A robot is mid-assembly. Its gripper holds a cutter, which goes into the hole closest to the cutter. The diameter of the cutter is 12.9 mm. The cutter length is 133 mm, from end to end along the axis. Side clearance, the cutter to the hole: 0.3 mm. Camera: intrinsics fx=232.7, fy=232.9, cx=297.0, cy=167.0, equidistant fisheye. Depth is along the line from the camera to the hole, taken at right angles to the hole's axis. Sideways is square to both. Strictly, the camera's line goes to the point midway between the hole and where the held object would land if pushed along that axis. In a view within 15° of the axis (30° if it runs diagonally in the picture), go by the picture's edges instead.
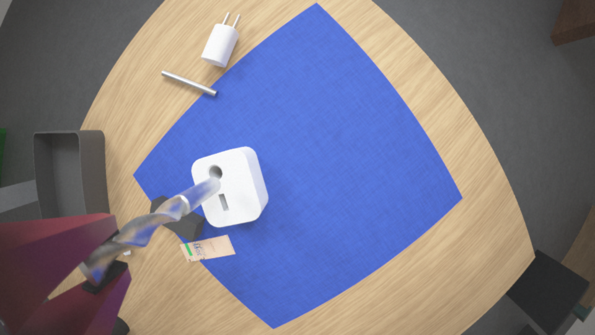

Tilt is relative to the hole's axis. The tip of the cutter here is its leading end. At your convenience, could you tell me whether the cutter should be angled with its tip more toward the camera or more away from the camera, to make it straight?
Toward

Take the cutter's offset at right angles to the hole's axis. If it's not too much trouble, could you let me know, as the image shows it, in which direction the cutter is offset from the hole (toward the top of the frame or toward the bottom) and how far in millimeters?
Toward the bottom of the frame, 7.7 mm

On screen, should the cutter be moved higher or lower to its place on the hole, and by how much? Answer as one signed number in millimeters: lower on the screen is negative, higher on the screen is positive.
+7.7 mm

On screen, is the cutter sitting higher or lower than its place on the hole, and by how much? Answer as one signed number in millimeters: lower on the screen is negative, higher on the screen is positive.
-7.7 mm

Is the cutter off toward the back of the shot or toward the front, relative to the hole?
Toward the front
